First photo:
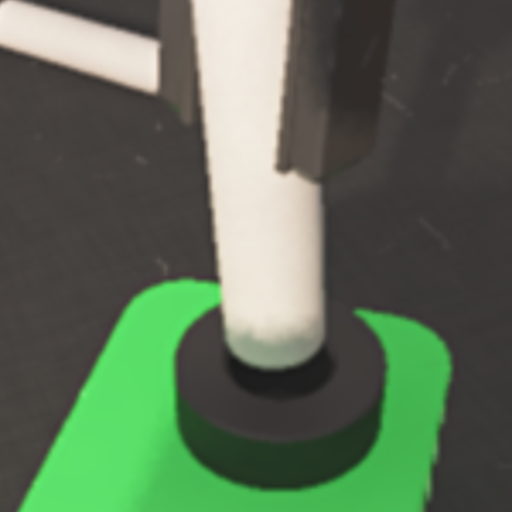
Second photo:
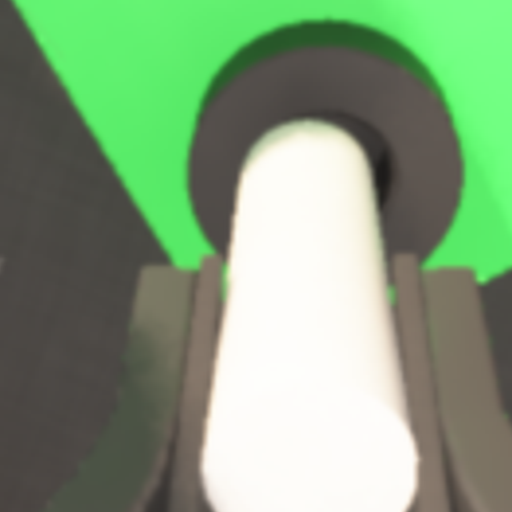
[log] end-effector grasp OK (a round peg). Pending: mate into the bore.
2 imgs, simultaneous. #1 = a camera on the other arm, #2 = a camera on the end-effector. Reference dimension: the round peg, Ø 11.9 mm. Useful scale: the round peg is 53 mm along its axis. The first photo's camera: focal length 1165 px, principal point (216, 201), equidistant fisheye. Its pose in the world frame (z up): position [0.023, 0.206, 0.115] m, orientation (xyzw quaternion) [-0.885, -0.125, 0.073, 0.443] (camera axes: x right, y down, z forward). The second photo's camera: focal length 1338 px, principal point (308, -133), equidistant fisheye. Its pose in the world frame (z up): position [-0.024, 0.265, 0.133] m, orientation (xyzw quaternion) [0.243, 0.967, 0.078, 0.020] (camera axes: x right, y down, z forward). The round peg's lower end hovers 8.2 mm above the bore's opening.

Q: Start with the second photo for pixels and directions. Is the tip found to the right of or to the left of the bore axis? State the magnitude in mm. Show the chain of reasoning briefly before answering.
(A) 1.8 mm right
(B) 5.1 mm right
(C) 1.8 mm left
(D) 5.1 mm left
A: Tip at (306, 183), bore at (325, 180)
Gap along the axis ≈ 8.2 mm
Pushed straight in, it lands at (306, 151)
Its miss has a component of 18.5 px to the left
Scale that way ≈ 10.11 px/mm
Offset = 18.5 / 10.11 = 1.8 mm
So: C

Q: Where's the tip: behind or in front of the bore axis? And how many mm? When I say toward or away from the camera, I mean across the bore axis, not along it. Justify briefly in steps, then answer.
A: The second photo: tip at (306, 183), bore at (325, 180)
The first photo: tip at (275, 331), bore at (280, 358)
Let g be the gap along the axis, d the offset away from the second photo's camera, and s the offset to the right in the second photo
s ≈ -1.8 mm
In the second photo it looks 0.1 mm out along the axis: 0.38 g + 0.92 d + 0.02 s = 0.1
In the first photo it looks 3.3 mm out along the axis: 0.71 g + 0.53 d + 0.46 s = 3.3
Solving: g = 8.2 mm, d = -3.3 mm
So: 3.3 mm in front

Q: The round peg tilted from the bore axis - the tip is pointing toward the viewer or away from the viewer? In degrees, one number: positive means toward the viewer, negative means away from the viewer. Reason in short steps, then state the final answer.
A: If it were straight, the round peg would be seen about 23° from end-on
It's seen about 18° from end-on
Its tail end leans 23 - 18 = 5° toward the viewer, so its tip points away from the viewer
So: -5
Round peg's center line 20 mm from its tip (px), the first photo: (267, 205)
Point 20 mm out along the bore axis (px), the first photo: (283, 236)
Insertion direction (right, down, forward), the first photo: [0.02, 0.80, 0.60]
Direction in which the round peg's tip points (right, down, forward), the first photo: [0.07, 0.77, 0.63]
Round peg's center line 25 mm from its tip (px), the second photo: (307, 286)
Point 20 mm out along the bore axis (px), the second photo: (328, 269)
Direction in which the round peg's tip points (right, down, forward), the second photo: [-0.01, -0.09, 1.00]
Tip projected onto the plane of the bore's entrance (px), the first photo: (274, 378)

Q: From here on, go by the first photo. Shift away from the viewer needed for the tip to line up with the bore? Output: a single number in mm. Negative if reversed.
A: 3.6

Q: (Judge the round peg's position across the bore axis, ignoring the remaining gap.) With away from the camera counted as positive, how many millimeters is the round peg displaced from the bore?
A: -3.6 mm
